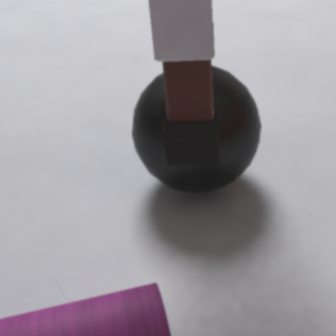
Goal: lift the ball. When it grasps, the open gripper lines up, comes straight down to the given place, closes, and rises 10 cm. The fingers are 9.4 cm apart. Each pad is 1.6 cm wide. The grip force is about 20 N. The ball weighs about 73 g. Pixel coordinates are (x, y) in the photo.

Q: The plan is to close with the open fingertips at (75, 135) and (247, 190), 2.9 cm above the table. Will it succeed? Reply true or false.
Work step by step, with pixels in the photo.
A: Way in: clear.
The fingers overlap it by 2.1 cm from their tips.
They only catch its edge, so the first finger pushes it aside.
Answer: false
